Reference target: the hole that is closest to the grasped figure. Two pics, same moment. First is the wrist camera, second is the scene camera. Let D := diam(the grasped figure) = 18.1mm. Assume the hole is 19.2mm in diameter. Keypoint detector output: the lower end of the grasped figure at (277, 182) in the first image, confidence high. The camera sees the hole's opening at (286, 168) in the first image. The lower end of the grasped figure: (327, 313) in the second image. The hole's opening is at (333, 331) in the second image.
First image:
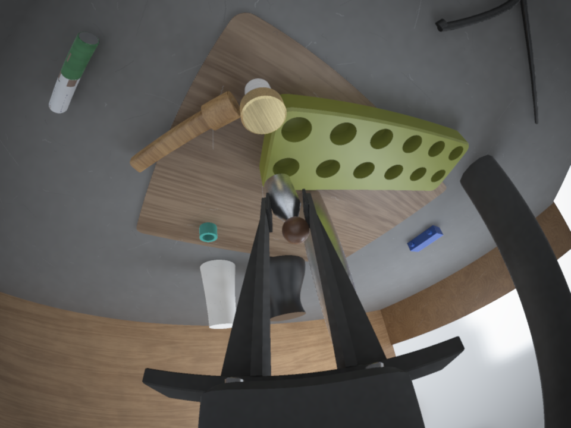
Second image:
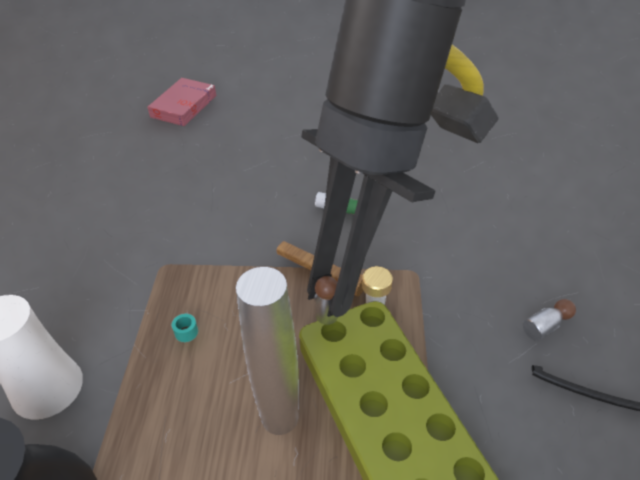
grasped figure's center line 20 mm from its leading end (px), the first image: (286, 206)
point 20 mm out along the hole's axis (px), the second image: (333, 315)
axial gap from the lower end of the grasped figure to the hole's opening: 12.1 mm
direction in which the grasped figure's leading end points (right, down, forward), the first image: [-0.31, -0.83, 0.47]
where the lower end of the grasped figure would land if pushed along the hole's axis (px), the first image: (274, 169)

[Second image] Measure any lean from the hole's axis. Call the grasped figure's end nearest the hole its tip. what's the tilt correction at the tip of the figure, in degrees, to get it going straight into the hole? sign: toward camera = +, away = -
+8.5°
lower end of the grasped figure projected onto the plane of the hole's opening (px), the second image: (327, 323)
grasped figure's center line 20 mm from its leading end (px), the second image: (326, 300)

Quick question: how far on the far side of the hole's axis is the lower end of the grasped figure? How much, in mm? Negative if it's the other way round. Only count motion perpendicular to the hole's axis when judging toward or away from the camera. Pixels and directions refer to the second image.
7.0

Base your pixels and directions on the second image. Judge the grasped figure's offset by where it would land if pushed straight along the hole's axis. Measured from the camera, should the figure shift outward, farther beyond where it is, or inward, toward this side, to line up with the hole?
Inward
